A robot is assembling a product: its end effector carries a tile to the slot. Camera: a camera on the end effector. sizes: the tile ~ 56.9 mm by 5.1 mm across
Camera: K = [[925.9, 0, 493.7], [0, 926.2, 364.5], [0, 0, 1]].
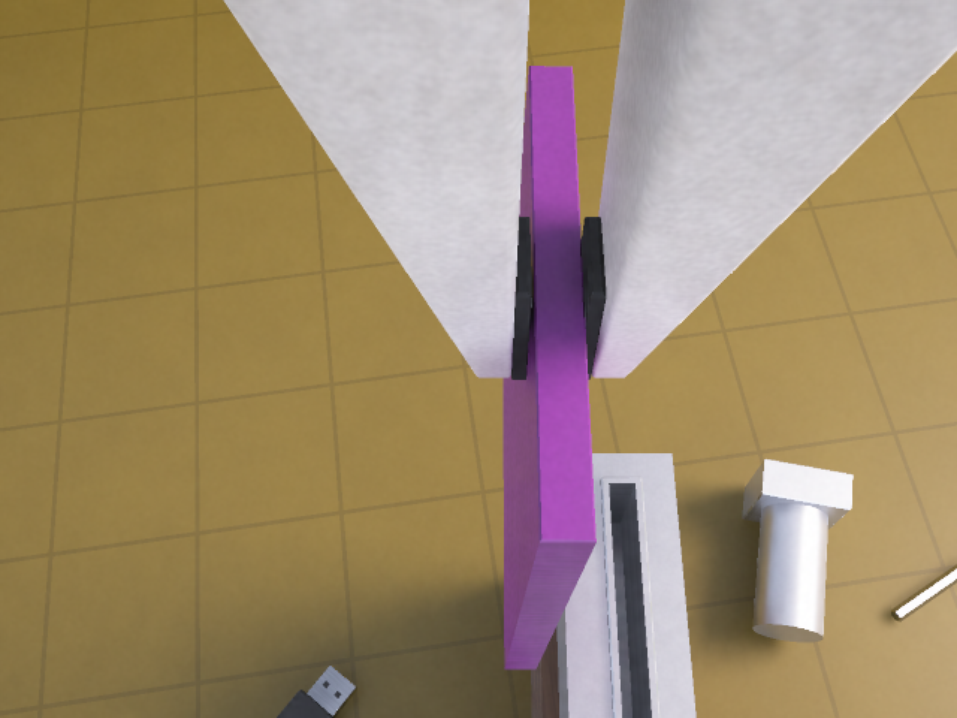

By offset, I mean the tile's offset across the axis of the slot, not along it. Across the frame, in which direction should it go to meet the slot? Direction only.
right
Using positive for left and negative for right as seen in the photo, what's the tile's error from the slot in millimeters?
+24.3 mm
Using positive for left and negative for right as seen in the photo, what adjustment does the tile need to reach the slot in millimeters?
-24.3 mm
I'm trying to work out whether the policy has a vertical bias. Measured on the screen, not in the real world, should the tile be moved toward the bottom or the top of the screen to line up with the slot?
Bottom
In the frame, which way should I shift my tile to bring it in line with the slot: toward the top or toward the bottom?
bottom
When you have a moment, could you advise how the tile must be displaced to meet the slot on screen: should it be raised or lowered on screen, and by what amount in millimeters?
Lowered, 10.5 mm
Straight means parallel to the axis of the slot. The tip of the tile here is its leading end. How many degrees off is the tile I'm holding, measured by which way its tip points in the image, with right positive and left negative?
-3°
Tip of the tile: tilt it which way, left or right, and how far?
3° to the right
